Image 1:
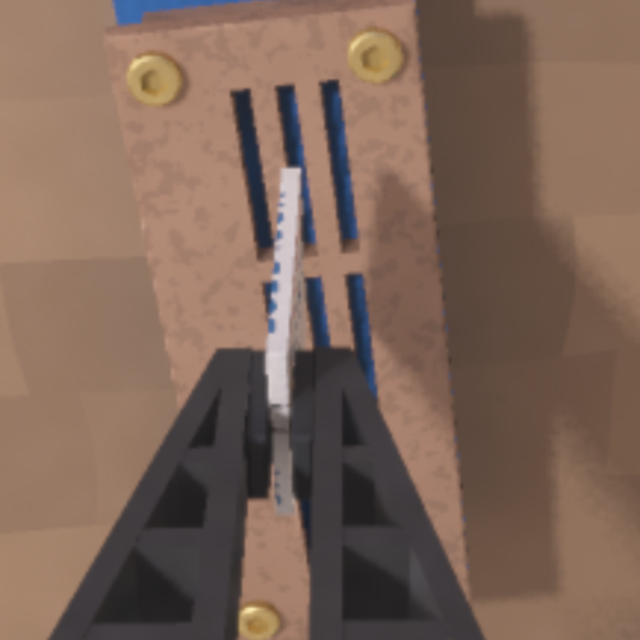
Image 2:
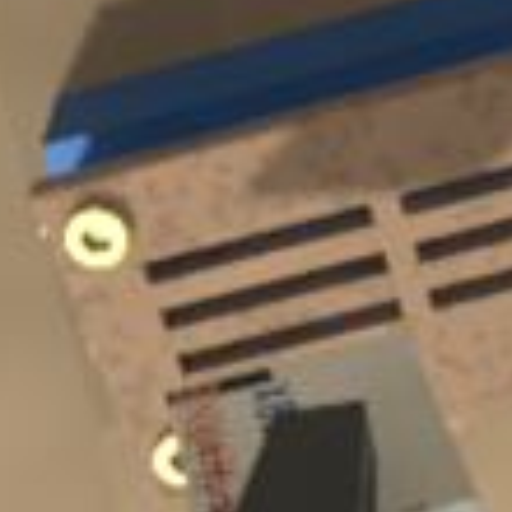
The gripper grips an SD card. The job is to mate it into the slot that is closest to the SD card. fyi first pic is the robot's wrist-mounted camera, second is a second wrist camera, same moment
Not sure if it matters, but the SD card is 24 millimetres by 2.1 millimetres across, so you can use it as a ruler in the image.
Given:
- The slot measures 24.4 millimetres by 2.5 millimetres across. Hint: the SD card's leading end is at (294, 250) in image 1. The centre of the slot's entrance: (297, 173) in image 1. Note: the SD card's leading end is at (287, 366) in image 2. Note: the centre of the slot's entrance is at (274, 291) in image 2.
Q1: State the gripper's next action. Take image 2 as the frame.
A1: Swing the SD card's rear end 9° left, pivoting on its leading end. Turn it 6° counterclockwise, as seen from its rear end. Shift the SD card 1.6 mm left. Then slide it straight in.
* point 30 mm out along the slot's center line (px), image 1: (292, 293)
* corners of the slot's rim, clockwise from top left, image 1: (274, 85), (294, 83), (318, 256), (299, 258)
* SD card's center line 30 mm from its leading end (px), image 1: (282, 425)
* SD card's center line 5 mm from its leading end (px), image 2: (295, 390)
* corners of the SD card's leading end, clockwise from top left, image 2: (163, 386), (405, 328), (409, 346), (168, 405)
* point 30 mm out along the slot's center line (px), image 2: (266, 435)
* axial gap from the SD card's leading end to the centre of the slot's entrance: 17.0 mm
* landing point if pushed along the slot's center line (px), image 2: (290, 289)
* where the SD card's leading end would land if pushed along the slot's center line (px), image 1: (297, 185)
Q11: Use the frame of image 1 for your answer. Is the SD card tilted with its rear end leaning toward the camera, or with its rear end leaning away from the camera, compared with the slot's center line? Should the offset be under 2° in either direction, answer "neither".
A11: away
